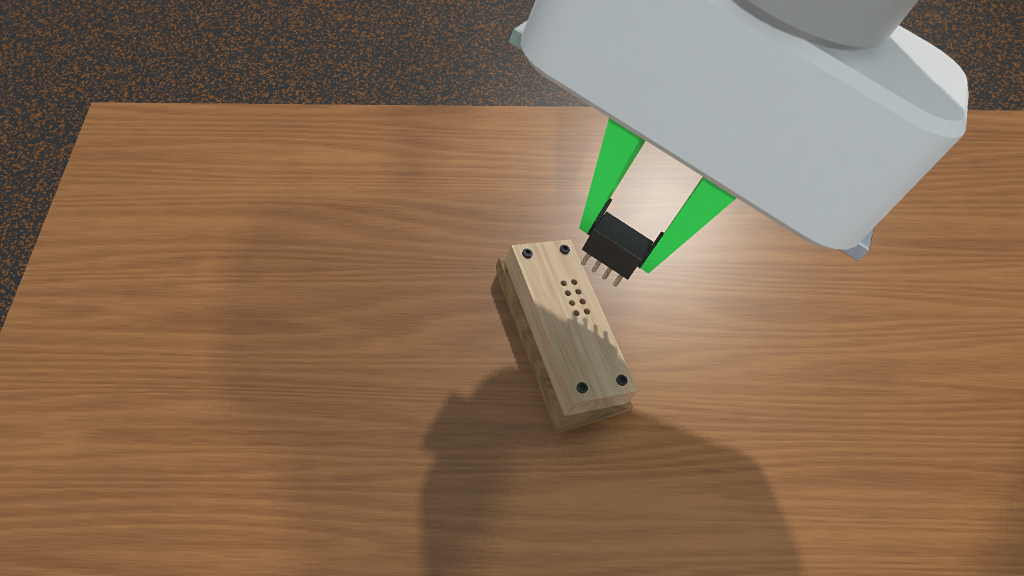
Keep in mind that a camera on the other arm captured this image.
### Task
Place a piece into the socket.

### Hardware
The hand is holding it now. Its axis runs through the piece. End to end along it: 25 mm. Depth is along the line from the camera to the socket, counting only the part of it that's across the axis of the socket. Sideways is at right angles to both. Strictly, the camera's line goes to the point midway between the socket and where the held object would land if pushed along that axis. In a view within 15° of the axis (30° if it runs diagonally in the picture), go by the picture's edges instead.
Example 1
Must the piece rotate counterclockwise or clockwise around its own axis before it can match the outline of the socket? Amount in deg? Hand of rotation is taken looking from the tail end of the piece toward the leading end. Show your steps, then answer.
Across its leading end, its midline runs from [584, 258] to [619, 281]
Matched to the socket, that would run from [594, 252] to [609, 287]
So it's rolled about 40° counterclockwise
Answer: 40° clockwise

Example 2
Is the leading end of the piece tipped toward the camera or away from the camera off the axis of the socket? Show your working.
Leading end at [601, 270]
20 mm back along its center line: [619, 241]
If it were straight, that would be at [621, 239]
The difference has a component of 2.8 px toward the camera
At about 1.85 px/mm, that's 2.8 / 1.85 = 1.5 mm
Its tail end leans asin(1.5 / 20) = 4° that way, so its leading end points away from the camera
Answer: away
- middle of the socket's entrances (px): [575, 297]
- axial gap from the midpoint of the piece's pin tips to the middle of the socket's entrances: 21.6 mm
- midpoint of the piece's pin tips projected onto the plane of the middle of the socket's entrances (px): [583, 299]
